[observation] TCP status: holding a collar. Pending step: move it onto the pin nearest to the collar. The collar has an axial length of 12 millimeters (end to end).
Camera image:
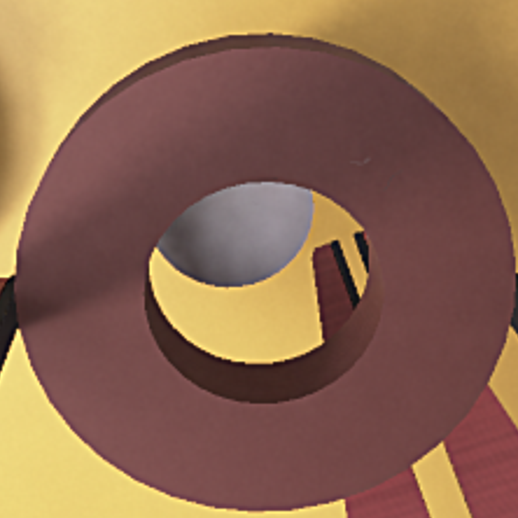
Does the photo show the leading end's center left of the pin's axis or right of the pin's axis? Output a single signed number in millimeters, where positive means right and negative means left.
3.2
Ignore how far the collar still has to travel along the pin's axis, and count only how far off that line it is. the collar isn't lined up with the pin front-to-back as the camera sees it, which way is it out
back, away from the camera
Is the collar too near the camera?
No
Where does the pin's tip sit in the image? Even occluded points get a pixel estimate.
[229, 209]
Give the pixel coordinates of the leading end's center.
[258, 263]
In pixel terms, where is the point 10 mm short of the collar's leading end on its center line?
[262, 291]
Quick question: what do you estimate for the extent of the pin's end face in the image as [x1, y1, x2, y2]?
[146, 128, 313, 287]
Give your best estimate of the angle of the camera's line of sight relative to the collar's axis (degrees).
21
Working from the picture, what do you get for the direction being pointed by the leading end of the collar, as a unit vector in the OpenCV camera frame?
[0.02, -0.31, 0.95]
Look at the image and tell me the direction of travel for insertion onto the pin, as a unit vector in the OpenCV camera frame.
[0.01, -0.30, 0.95]
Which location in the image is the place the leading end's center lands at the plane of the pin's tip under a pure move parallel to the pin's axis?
[252, 225]
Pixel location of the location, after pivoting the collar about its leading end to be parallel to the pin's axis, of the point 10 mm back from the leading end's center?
[263, 291]
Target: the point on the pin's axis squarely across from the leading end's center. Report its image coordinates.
[233, 246]
